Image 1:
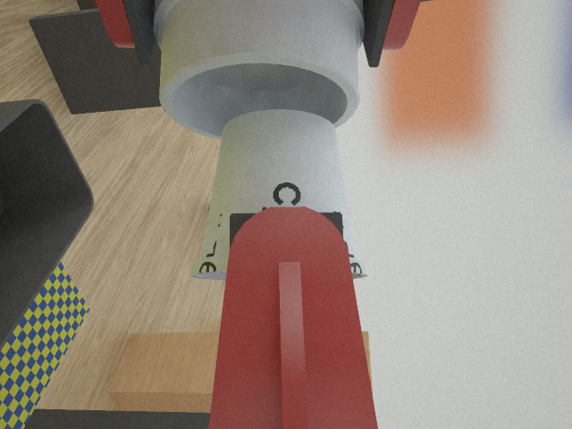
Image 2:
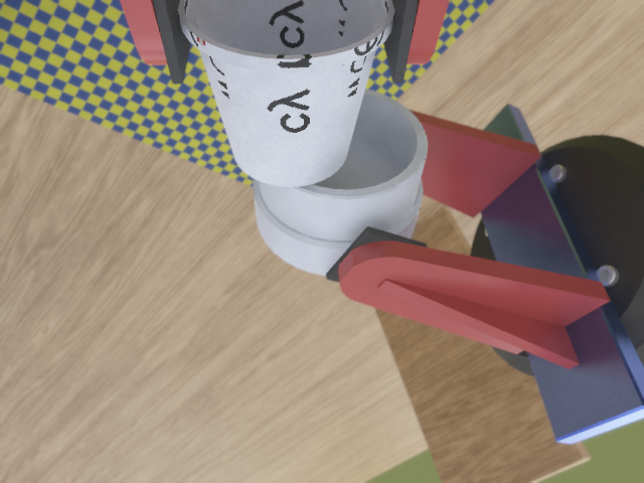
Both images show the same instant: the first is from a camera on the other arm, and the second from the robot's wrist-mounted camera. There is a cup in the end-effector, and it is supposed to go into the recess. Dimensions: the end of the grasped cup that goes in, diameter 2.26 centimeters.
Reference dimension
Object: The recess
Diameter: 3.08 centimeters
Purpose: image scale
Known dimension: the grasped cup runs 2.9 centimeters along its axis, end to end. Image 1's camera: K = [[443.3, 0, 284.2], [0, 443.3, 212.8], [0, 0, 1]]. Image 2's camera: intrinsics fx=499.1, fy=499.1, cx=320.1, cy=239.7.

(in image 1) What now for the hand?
Shift the cup 3 mm left and 11 mm towards the camera. Then guide it straight in.
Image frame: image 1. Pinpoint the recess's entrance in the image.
(260, 109)
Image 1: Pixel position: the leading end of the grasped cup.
(279, 133)
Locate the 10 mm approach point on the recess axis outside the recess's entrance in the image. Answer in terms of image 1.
(261, 162)
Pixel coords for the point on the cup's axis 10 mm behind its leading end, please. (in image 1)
(279, 181)
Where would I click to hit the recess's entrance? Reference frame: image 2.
(341, 135)
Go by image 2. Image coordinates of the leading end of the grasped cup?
(290, 146)
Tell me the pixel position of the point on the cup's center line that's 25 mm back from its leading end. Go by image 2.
(287, 23)
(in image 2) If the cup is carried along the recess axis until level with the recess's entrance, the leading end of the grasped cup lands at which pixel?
(290, 147)
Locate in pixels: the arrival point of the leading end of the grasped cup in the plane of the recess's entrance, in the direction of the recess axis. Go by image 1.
(279, 131)
